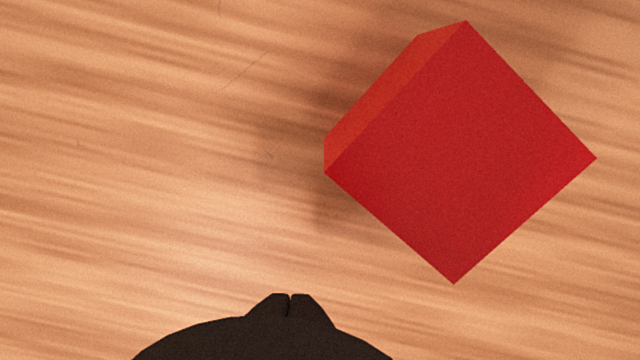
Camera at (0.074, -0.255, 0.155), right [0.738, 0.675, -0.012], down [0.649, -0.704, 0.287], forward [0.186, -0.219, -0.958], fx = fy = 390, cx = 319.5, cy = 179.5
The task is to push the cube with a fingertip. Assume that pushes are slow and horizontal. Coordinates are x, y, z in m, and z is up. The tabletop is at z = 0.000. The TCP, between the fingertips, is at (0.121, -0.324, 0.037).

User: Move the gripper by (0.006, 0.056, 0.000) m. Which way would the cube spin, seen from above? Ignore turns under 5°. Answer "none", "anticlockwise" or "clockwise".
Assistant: anticlockwise
